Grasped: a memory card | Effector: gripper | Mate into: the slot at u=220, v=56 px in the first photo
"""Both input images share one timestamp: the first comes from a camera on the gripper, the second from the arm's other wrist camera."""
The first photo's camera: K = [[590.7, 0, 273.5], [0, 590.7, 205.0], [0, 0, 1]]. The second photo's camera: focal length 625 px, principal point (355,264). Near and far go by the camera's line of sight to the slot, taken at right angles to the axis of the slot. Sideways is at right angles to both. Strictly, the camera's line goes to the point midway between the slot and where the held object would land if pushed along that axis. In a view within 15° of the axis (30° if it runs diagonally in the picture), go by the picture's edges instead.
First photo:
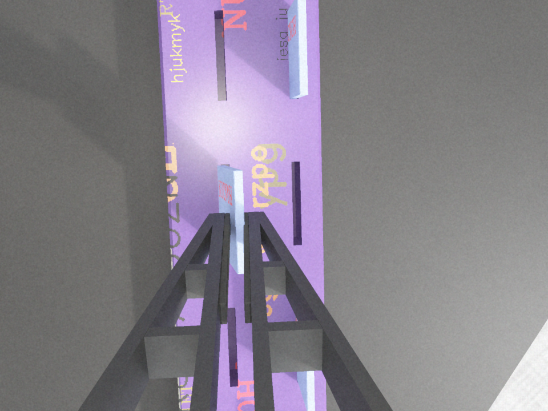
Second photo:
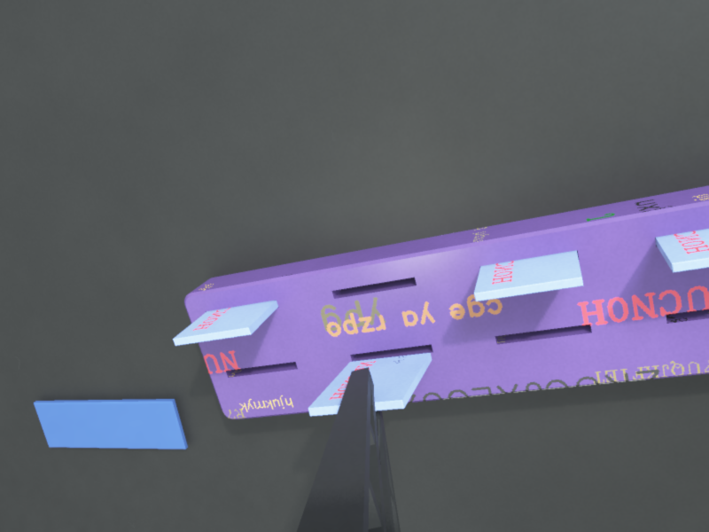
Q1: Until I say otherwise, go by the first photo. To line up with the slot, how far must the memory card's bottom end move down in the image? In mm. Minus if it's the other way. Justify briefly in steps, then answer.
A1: Leading end at (222,207), slot at (220,56)
Gap along the axis ≈ 2.1 mm
Pushed straight in, it lands at (222,206)
Its miss has a component of 150.8 px down in the image
Scale that way ≈ 3.58 px/mm
Offset = 150.8 / 3.58 = 42.1 mm
So: -42.1
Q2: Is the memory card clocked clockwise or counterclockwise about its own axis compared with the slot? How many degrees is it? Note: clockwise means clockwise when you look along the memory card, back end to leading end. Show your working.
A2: Across its leading end, its midline runs from (220,165) to (224,249)
Matched to the slot, that would run from (220,165) to (224,249)
So it's rolled about 0°
So: 0°
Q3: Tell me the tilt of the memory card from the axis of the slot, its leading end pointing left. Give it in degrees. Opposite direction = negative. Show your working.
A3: Leading end at (222,207)
30 mm back along its center line: (238,221)
If it were straight, that would be at (223,225)
The difference has a component of 15.1 px right
At about 4.31 px/mm, that's 15.1 / 4.31 = 3.5 mm
Its back end leans asin(3.5 / 30) = 7° that way, so its leading end points left
So: 7
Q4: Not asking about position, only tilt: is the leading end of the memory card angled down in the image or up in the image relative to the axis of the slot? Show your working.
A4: Leading end at (222,207)
30 mm back along its center line: (238,221)
If it were straight, that would be at (223,225)
The difference has a component of 3.7 px up in the image
At about 4.24 px/mm, that's 3.7 / 4.24 = 0.9 mm
Its back end leans asin(0.9 / 30) = 2° that way, so its leading end points down in the image
So: down
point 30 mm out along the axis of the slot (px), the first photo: (221,40)
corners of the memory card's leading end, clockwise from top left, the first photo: (217,165), (224,165), (228,249), (220,250)
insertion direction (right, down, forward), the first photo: [-0.09, -0.13, 0.99]
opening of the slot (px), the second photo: (261,369)
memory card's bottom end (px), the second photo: (390,360)
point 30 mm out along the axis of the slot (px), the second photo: (215,423)
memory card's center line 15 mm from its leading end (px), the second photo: (375,380)
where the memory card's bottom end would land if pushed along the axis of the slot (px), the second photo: (391,357)
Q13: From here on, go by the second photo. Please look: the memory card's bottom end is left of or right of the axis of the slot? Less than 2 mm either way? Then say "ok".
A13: right
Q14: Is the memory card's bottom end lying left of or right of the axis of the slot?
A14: right
